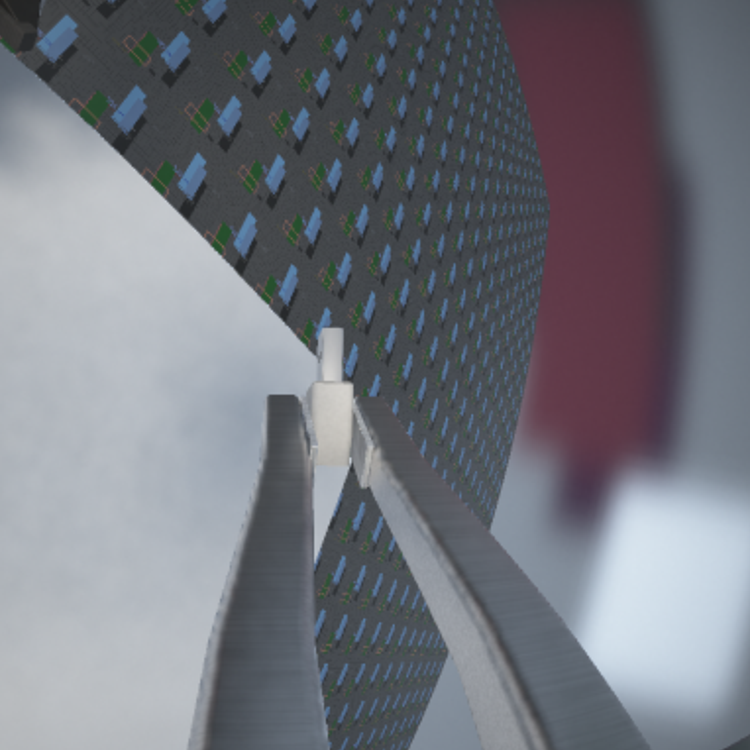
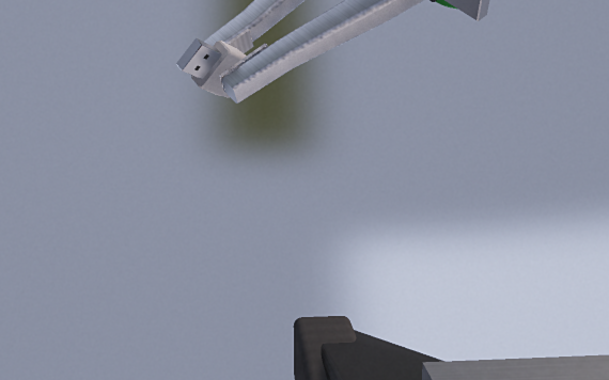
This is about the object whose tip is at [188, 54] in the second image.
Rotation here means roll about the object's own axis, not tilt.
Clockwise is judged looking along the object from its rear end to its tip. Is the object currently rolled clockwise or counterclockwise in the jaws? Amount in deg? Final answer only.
Counterclockwise, 3°

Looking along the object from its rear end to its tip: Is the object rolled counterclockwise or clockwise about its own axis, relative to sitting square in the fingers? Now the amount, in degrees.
Counterclockwise, 3°
